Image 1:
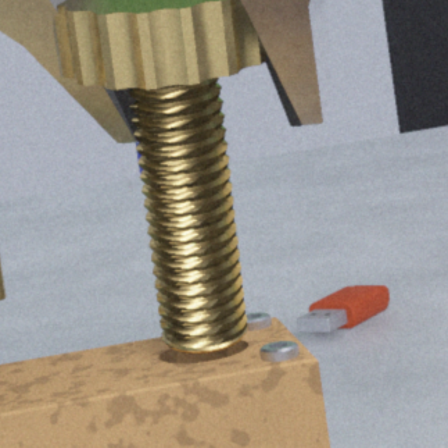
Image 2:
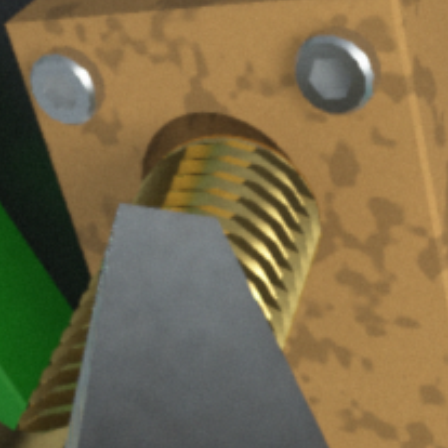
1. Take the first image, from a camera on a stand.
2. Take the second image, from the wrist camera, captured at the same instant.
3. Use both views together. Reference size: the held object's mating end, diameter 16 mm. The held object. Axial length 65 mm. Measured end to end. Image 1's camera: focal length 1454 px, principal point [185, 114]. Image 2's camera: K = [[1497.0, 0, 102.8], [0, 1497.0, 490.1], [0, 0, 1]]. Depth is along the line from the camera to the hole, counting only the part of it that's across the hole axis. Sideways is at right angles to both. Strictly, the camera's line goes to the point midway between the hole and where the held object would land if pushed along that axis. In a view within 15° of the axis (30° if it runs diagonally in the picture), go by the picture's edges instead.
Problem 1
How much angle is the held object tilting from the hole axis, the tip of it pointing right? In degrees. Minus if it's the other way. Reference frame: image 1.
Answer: -1
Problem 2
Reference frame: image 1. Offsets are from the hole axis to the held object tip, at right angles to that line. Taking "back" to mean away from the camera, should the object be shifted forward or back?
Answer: back
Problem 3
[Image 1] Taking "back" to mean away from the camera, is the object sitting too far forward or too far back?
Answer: too far forward
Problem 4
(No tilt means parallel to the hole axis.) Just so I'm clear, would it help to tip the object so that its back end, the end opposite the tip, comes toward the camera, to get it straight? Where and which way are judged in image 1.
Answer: No
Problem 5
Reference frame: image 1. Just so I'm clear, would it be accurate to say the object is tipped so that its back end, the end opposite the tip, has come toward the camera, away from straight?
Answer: Yes
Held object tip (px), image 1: [205, 334]
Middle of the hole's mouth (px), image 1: [203, 350]
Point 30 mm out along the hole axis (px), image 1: [180, 187]
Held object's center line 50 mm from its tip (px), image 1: [172, 68]
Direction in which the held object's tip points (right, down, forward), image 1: [0.11, 0.94, 0.32]
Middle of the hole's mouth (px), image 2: [224, 198]
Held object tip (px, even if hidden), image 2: [231, 216]
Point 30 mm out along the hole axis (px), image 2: [42, 402]
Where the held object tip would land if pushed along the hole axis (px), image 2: [249, 194]
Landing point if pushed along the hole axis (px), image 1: [207, 353]
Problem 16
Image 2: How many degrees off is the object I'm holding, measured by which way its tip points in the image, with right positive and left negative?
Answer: -10°
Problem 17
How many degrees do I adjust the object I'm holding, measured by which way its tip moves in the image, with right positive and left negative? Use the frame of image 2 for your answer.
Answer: 10°
